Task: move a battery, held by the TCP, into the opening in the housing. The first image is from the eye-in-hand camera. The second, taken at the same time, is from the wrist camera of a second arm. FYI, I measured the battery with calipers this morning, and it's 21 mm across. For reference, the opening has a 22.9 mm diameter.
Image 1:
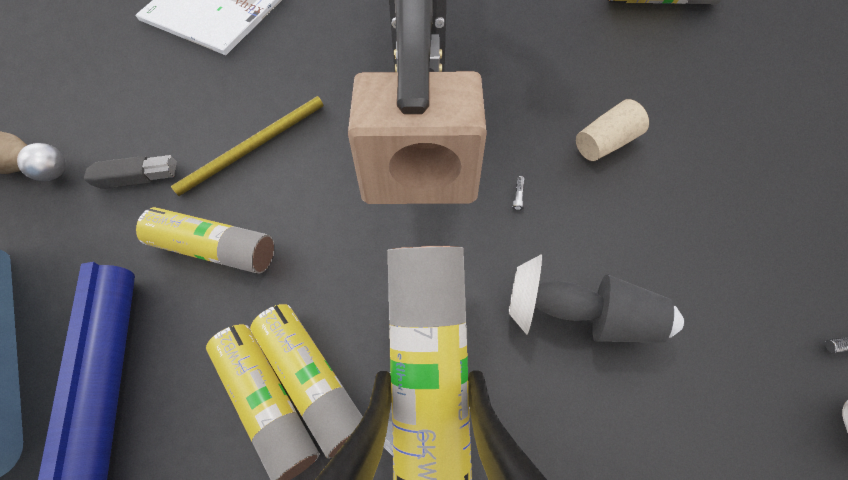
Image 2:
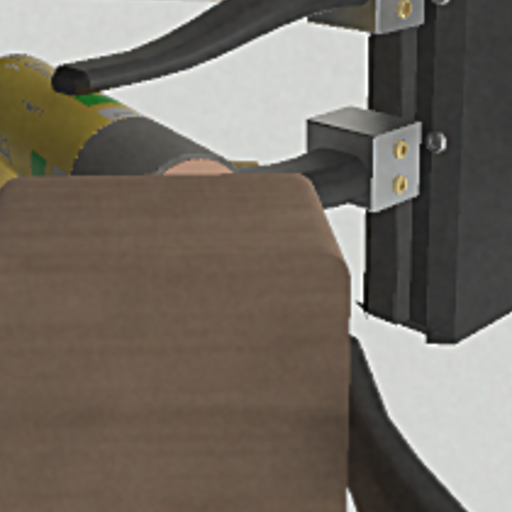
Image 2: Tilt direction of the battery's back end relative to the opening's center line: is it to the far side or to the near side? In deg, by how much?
near side, 4°
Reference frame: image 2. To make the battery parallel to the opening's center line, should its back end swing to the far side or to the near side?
far side
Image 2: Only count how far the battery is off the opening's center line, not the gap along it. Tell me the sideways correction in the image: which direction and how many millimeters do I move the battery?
Left, 2.8 mm
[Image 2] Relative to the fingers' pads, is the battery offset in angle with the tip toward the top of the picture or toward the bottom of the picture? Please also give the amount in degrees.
down, 1°
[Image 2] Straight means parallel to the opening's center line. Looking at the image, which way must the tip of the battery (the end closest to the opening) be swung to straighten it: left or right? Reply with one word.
left
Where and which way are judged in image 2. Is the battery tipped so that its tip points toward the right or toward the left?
Its tip points toward the right.
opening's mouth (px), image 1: [425, 168]
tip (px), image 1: [425, 248]
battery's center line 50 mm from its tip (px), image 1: [431, 433]
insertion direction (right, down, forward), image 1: [0.00, -0.85, 0.52]
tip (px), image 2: [191, 221]
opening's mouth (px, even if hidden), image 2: [177, 314]
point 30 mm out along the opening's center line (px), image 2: [172, 224]
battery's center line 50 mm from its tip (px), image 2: [53, 131]
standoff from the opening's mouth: 30.9 mm
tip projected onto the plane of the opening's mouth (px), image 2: [200, 314]
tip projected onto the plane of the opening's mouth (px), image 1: [425, 162]
